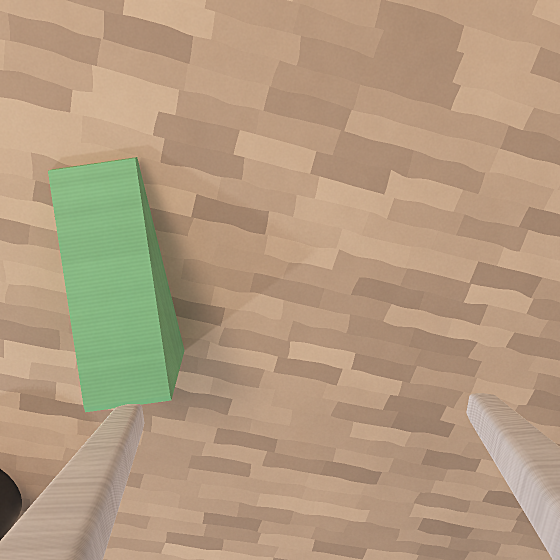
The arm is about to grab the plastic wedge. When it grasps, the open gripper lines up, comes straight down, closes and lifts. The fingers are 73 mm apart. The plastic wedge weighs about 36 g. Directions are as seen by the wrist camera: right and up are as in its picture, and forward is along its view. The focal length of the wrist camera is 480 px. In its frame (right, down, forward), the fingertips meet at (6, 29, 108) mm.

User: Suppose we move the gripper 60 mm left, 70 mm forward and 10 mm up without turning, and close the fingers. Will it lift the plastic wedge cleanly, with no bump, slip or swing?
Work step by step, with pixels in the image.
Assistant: Open fingertips: (34, 333) and (234, 328)
Their height above the table: 7 mm
Way in: clear.
The fingers overlap it by 21 mm from their tips.
Width at the pads: 29 mm
Once gripped, the pads press on it about 5° from head-on.
Weight: about 36 g
Center of mass: (123, 306), 12 mm horizontally from the middle of where it's gripped
The pads can hold that.
Answer: Yes.

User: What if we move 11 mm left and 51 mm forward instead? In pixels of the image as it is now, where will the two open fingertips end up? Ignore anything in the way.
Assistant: (153, 371) and (374, 364)

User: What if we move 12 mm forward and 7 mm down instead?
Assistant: (156, 428) and (449, 419)
